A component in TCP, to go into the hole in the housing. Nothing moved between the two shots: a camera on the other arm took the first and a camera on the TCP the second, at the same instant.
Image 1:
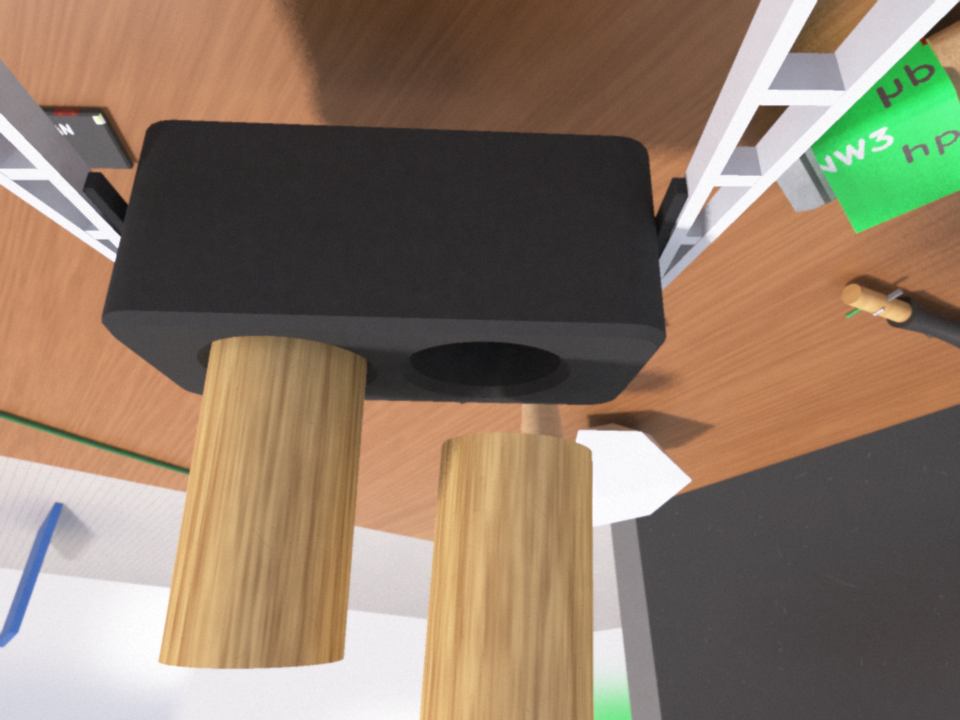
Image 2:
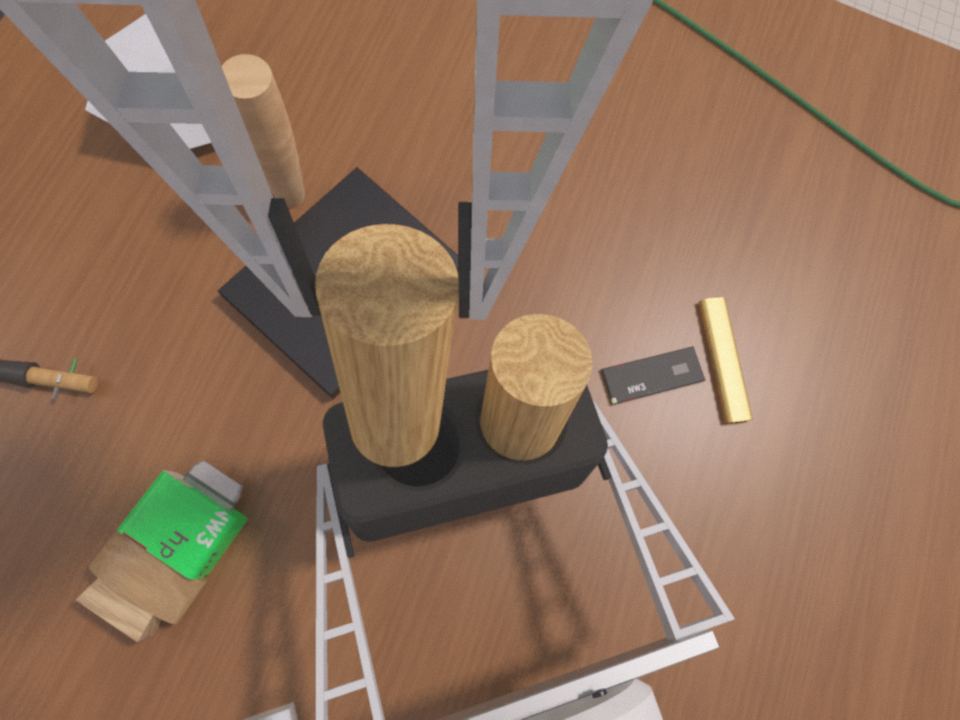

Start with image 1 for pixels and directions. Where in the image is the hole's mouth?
(484, 373)

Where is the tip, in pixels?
(516, 451)

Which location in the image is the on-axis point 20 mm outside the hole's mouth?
(483, 476)

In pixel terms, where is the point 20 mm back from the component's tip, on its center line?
(512, 559)

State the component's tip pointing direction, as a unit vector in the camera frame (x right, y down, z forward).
[0.06, -0.93, 0.36]

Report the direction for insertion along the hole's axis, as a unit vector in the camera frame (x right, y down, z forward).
[0.01, -0.94, 0.35]

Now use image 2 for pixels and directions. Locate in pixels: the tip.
(395, 423)

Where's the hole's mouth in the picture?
(418, 443)

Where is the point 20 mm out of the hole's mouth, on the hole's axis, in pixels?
(416, 424)

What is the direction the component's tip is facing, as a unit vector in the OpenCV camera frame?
[-0.10, 0.42, 0.90]

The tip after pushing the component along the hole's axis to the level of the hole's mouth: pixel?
(397, 437)

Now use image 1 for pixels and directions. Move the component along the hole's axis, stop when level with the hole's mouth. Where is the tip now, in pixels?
(515, 380)

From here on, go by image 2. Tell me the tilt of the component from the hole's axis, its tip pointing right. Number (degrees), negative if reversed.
-3

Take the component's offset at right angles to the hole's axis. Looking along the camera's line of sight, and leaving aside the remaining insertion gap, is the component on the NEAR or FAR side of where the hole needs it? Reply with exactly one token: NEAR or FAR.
FAR

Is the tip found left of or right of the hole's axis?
left

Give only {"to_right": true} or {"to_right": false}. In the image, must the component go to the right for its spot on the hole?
{"to_right": true}

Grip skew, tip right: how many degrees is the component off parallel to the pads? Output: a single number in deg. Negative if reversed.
-4

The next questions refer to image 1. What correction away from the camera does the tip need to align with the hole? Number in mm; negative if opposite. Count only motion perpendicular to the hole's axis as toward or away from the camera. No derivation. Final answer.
-4.3

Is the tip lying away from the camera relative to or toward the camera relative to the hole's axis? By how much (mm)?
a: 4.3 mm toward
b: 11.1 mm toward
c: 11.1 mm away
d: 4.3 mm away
d

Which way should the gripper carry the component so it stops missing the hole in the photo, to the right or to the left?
It should carry it to the left.

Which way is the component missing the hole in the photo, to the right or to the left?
It's missing it to the right.

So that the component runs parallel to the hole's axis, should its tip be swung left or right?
left
